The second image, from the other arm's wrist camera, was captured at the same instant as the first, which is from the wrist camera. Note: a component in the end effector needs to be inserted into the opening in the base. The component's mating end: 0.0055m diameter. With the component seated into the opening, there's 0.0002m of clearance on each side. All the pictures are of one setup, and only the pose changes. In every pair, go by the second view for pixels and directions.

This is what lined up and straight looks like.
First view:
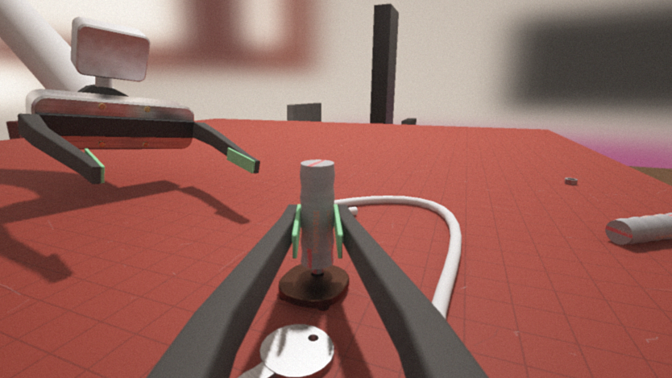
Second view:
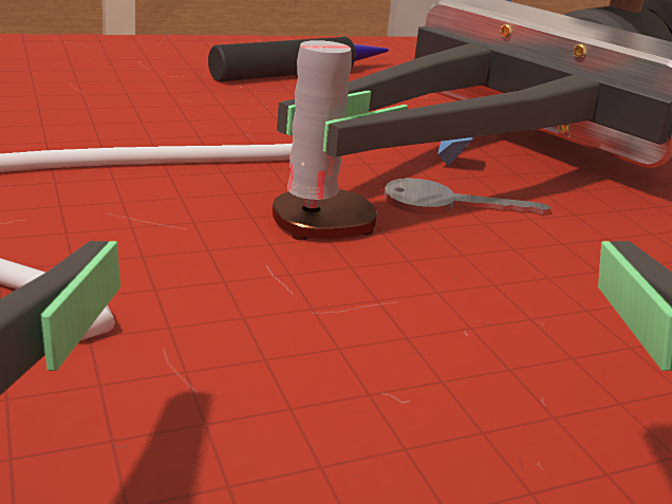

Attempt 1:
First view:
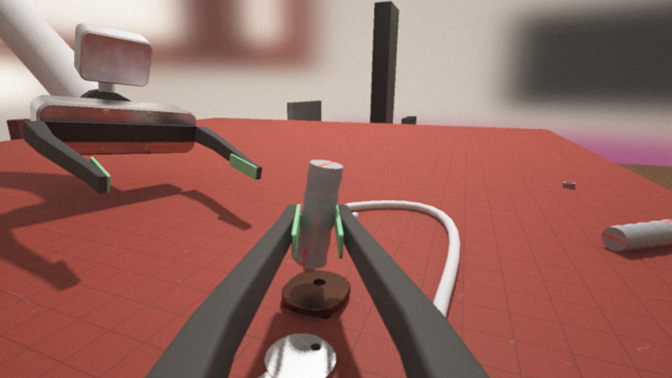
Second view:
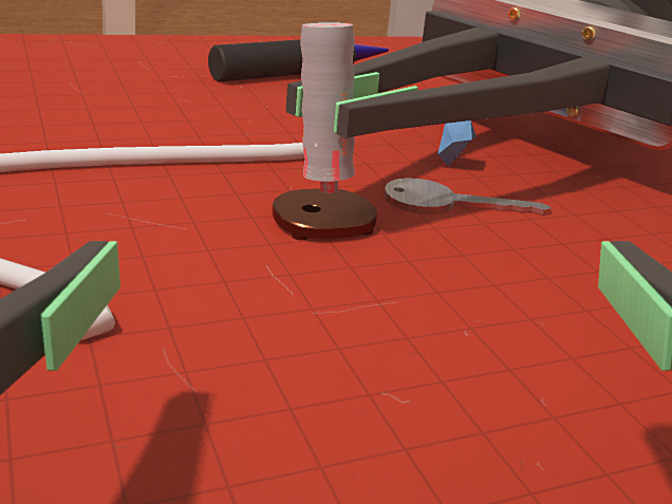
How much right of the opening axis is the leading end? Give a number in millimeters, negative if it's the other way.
5.0
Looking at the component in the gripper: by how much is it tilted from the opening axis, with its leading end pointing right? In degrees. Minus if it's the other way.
6

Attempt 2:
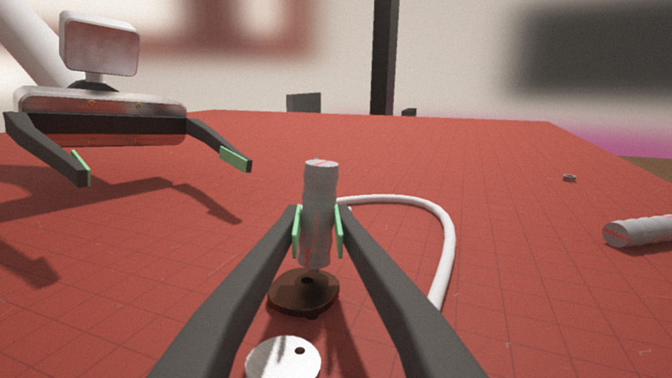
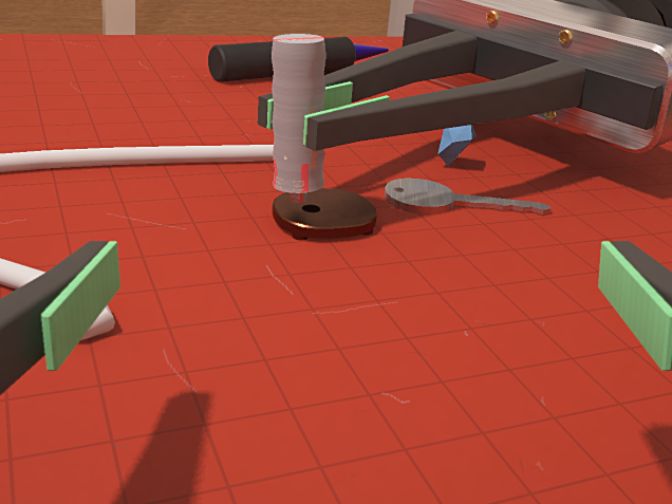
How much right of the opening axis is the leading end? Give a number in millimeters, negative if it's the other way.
-4.1
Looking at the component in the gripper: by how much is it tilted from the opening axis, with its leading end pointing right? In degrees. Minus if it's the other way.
4

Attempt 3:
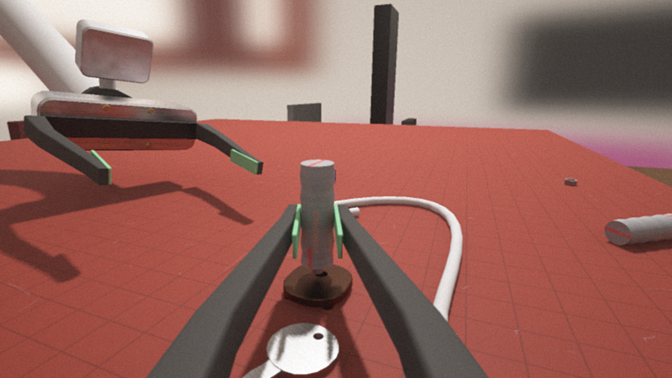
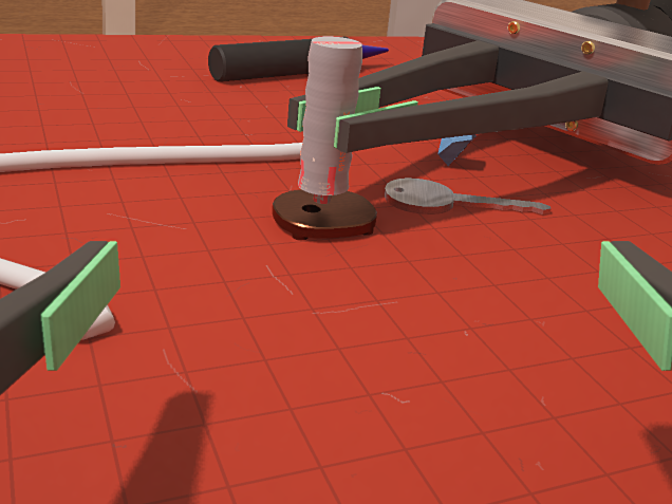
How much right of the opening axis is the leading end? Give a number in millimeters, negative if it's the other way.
3.1
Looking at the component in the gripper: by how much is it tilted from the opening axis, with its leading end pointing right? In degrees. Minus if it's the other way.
0

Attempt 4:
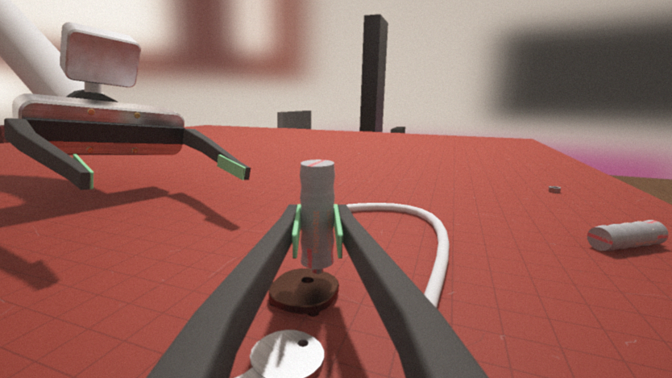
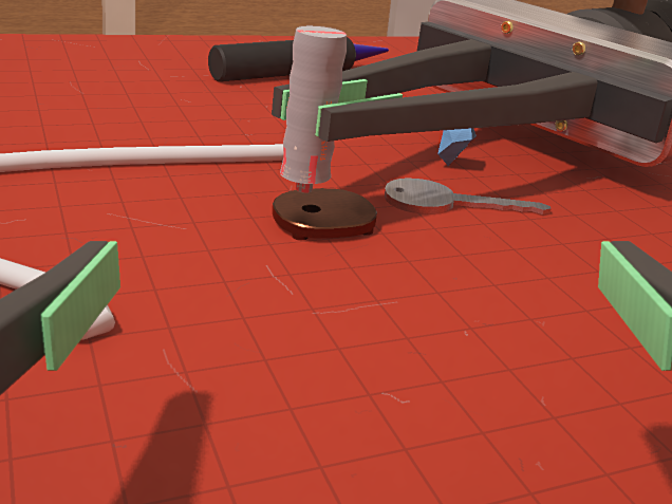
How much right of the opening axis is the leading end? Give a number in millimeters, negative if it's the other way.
-2.8
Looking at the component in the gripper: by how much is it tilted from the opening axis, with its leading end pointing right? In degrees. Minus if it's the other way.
-1

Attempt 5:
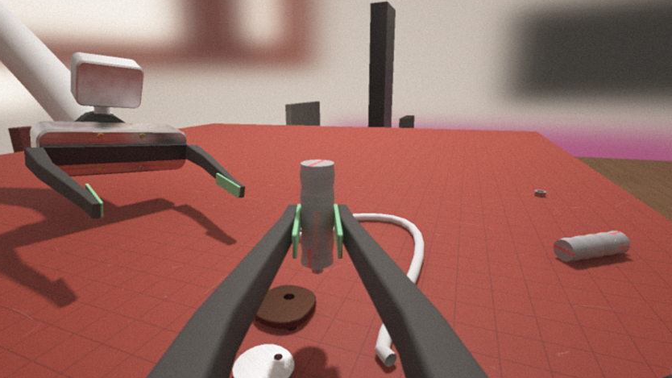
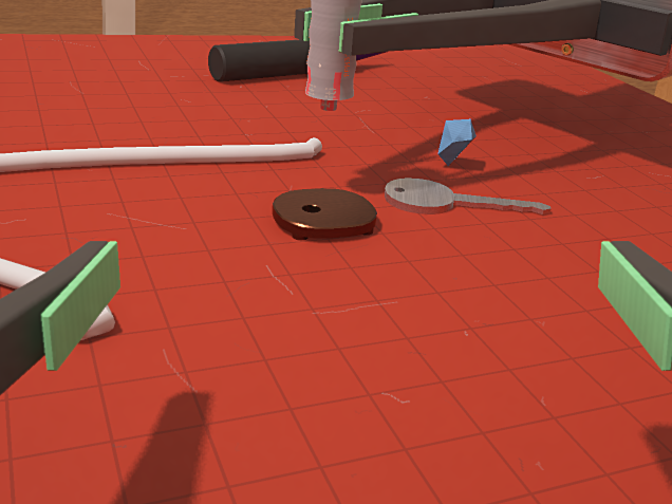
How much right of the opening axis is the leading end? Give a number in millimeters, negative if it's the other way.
2.6
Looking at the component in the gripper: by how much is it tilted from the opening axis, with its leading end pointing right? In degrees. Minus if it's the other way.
1
